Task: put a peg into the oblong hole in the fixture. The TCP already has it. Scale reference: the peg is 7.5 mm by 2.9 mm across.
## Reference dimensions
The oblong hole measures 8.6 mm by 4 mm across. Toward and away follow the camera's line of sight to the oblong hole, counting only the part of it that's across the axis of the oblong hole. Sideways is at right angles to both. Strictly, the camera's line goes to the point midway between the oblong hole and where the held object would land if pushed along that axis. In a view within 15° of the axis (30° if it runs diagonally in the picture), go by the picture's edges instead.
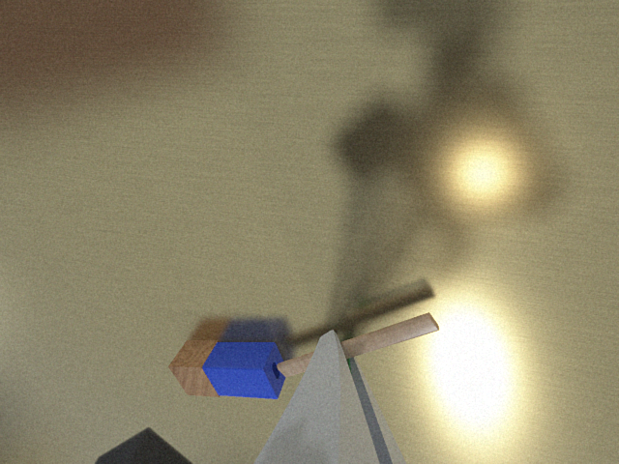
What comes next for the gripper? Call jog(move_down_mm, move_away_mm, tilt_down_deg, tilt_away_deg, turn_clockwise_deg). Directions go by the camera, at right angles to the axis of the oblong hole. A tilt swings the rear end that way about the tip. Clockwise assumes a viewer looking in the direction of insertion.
jog(0.1, 0.2, 14, 17, -1)
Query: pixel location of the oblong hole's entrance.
x=276, y=370
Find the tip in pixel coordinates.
x=282, y=370
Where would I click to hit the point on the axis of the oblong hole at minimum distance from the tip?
x=283, y=370
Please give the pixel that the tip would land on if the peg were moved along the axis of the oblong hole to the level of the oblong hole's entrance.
x=276, y=370
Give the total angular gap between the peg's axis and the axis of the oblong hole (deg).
22 degrees
